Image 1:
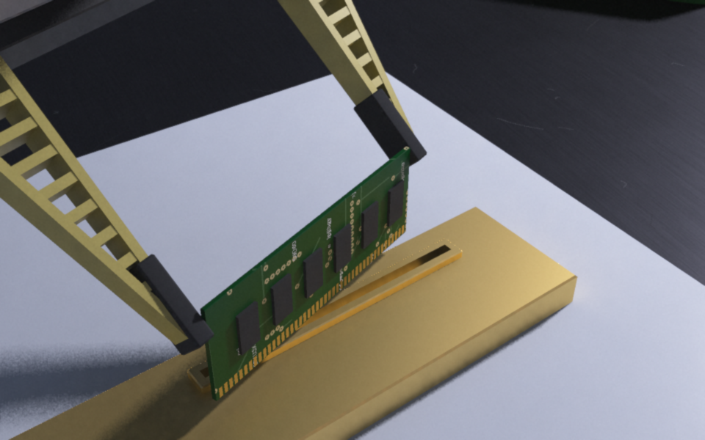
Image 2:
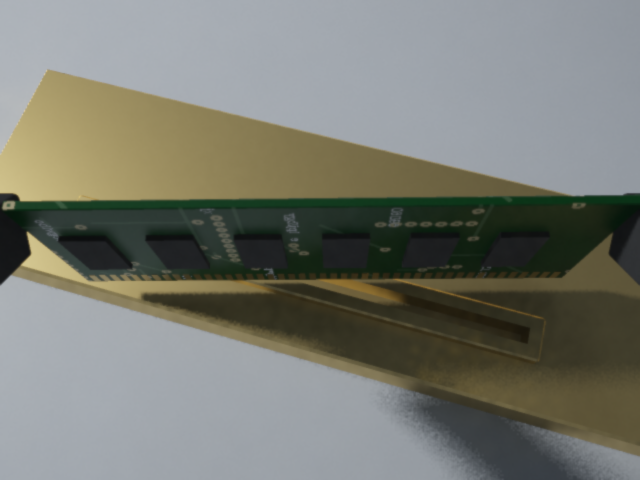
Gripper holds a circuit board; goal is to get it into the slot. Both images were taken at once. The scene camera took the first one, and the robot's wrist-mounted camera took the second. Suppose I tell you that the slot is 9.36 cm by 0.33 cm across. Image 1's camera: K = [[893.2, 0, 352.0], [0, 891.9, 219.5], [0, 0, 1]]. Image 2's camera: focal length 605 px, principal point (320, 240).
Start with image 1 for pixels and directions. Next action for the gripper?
Twist the circuit board 16.2° clockwise, as seen from its top. Shift the circuit board 4.8 mm right and 3.4 mm farther from the camera. Then guide it straight in.
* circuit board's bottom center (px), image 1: (319, 306)
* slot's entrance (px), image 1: (335, 305)
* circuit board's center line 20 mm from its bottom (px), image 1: (318, 256)
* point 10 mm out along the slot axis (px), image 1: (335, 281)
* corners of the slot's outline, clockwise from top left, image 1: (201, 369), (443, 245), (449, 250), (207, 376)
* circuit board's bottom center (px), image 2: (323, 276)
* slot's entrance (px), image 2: (295, 272)
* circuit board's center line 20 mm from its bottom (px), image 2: (320, 237)
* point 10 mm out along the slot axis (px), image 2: (292, 255)
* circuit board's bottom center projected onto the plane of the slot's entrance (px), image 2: (323, 280)
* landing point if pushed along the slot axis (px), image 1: (319, 313)
